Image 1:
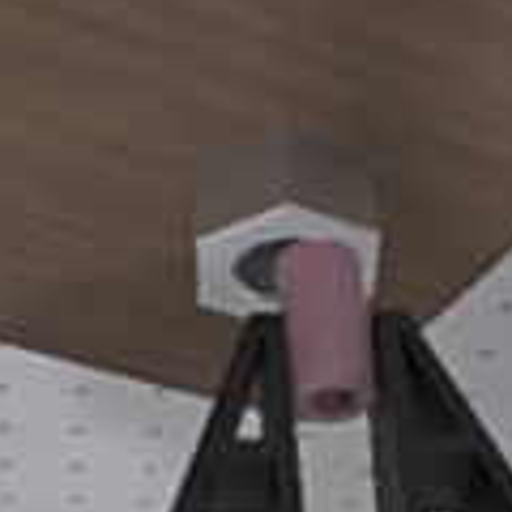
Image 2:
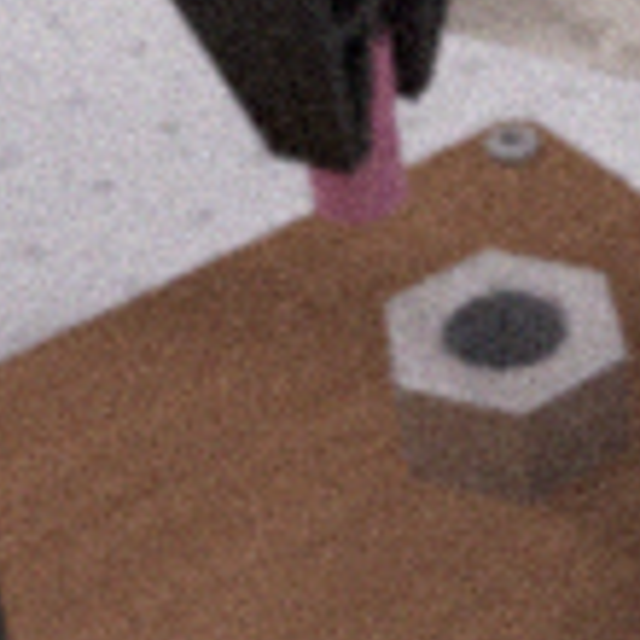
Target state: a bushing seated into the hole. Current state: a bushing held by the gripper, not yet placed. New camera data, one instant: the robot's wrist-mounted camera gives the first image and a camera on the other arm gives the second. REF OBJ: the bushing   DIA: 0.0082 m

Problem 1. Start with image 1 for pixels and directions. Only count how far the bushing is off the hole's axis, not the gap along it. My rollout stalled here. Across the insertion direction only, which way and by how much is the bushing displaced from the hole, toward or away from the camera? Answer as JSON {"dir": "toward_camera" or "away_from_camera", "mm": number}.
{"dir": "toward_camera", "mm": 13}

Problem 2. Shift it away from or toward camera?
Away

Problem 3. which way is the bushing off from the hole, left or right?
right
